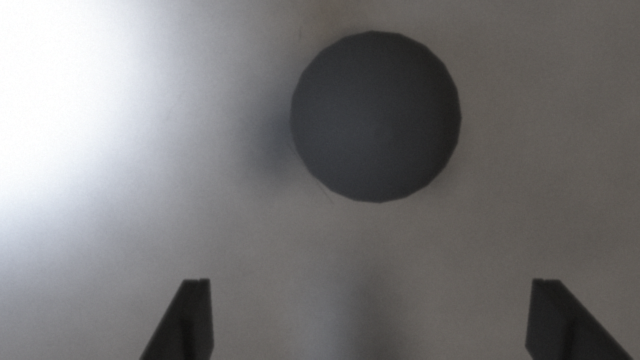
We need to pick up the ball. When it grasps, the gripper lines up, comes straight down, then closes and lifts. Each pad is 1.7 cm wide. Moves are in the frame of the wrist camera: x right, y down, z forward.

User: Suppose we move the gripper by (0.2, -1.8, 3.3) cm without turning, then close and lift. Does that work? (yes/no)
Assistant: no
